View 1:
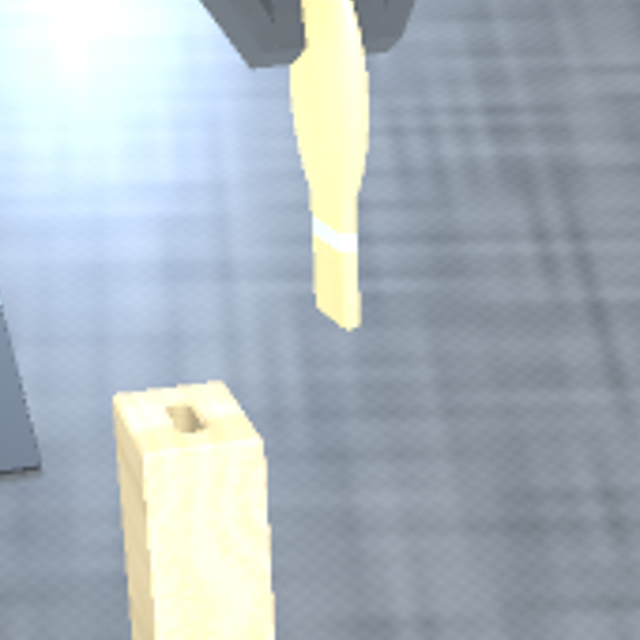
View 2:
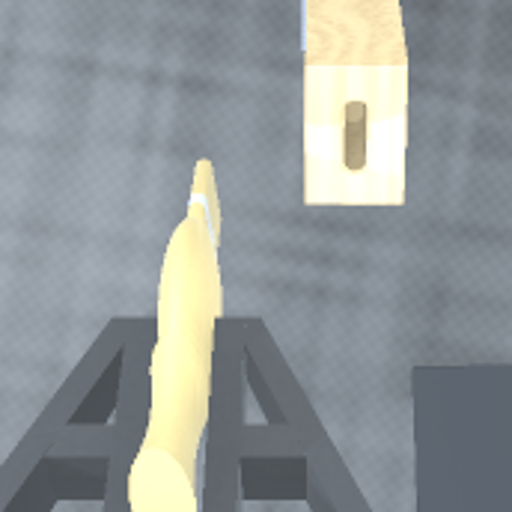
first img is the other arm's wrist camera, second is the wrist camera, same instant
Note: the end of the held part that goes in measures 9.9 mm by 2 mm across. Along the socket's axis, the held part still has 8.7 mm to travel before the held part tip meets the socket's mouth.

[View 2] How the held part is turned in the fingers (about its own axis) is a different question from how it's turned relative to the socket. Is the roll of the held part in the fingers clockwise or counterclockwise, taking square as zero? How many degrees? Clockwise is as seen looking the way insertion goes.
Counterclockwise, 8 degrees

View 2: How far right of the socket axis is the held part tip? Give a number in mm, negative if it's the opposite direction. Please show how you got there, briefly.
Tip at (208, 191), socket at (355, 137)
Gap along the axis ≈ 8.7 mm
Pushed straight in, it lands at (214, 156)
Its miss has a component of 140.3 px left
Scale that way ≈ 7.33 px/mm
Offset = 140.3 / 7.33 = 19.1 mm
Answer: -19.1

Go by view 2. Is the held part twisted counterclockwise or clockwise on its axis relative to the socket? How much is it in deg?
Counterclockwise, 8 degrees

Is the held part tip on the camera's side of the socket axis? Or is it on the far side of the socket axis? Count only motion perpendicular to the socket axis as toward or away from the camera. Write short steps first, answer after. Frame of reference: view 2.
View 2: tip at (208, 191), socket at (355, 137)
View 1: tip at (337, 316), socket at (184, 415)
Let g be the gap along the axis, d the offset away from view 2's camera, and s the offset to the right in view 2
s ≈ -19.1 mm
In view 2 it looks 6.0 mm out along the axis: 0.5 g + 0.86 d + 0.1 s = 6.0
In view 1 it looks 10.3 mm out along the axis: 0.94 g + 0.33 d - 0.04 s = 10.3
Solving: g = 8.7 mm, d = 4.1 mm
Answer: Far side

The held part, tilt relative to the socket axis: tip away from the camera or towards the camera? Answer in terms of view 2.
Away

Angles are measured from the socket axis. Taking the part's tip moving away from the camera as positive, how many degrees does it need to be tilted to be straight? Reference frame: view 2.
-3°
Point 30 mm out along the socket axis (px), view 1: (166, 159)
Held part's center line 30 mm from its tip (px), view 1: (326, 60)
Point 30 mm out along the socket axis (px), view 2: (362, 271)
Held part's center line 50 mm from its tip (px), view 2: (169, 462)
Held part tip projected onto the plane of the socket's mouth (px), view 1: (340, 386)
